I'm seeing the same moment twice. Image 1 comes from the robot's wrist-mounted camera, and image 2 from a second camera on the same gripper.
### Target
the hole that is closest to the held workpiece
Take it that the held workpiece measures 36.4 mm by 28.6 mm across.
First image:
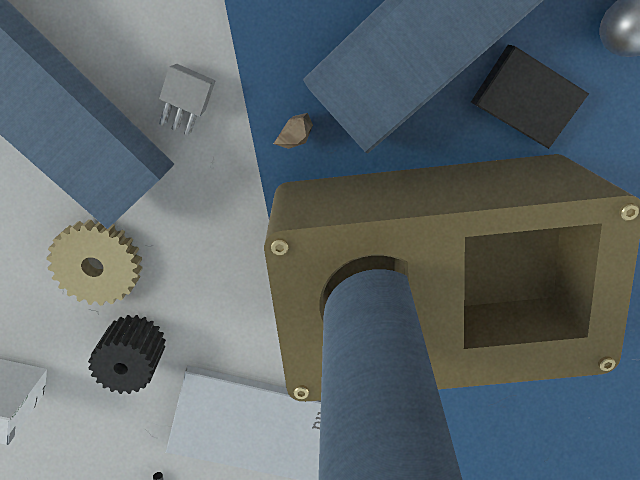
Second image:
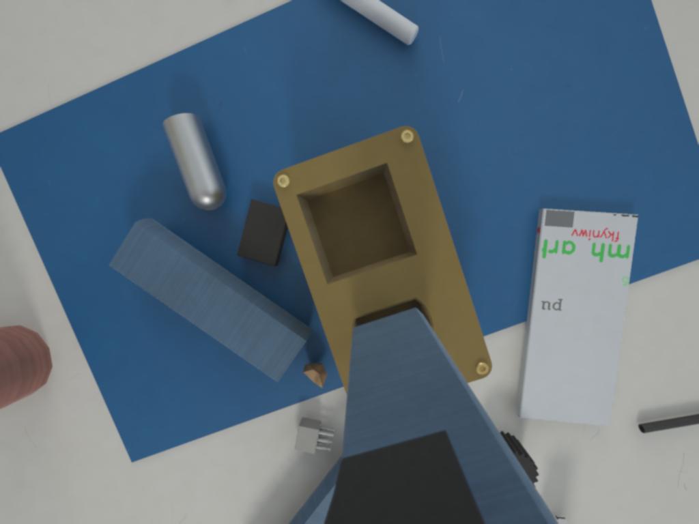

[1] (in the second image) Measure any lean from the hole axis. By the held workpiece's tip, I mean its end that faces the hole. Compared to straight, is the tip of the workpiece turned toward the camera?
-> Yes

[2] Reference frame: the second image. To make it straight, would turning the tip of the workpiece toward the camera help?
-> No

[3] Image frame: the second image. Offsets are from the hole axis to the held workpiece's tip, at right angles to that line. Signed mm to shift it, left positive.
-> -1.3 mm
